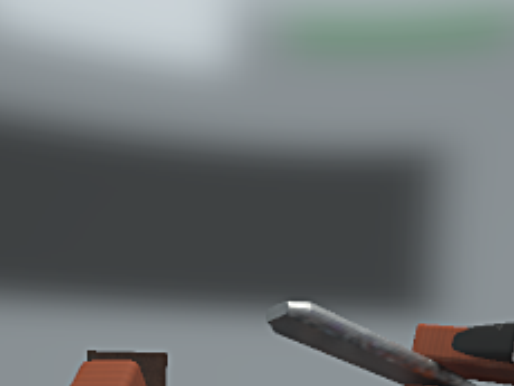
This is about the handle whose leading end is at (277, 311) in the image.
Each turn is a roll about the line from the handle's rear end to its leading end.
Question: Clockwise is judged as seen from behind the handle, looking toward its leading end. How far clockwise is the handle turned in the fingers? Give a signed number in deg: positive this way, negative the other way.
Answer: +16
